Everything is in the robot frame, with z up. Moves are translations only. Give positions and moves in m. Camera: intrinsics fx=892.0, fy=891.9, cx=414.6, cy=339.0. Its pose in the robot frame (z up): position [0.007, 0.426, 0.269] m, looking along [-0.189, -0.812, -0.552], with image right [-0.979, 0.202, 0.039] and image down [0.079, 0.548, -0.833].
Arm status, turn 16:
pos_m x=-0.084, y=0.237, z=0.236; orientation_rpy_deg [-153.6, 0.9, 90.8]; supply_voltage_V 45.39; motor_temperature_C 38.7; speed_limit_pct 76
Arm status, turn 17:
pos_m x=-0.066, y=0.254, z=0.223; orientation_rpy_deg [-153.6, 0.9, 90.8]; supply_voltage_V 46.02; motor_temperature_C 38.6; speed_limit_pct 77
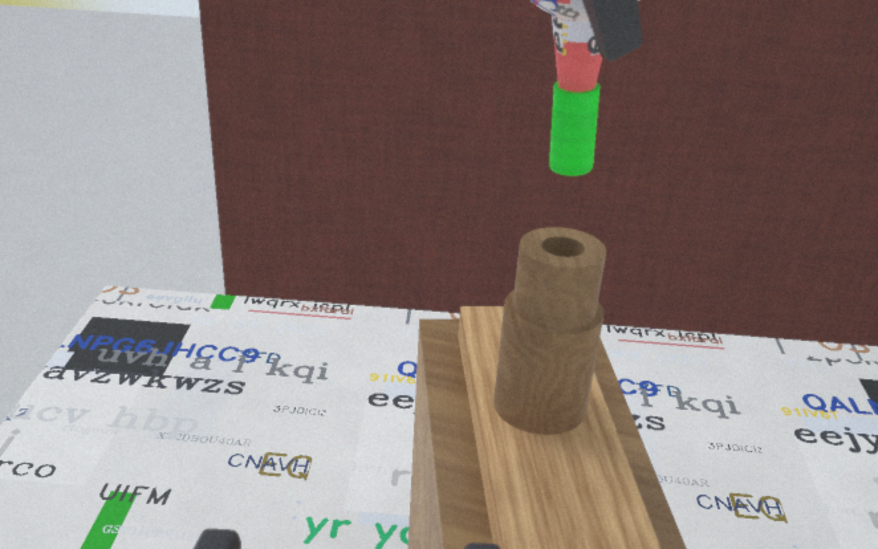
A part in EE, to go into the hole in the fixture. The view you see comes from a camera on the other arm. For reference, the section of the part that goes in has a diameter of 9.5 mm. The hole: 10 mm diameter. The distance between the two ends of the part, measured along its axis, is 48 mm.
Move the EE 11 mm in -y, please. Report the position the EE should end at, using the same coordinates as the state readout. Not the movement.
x=-0.066, y=0.243, z=0.223
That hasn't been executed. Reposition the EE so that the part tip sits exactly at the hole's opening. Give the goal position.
x=-0.066, y=0.256, z=0.205
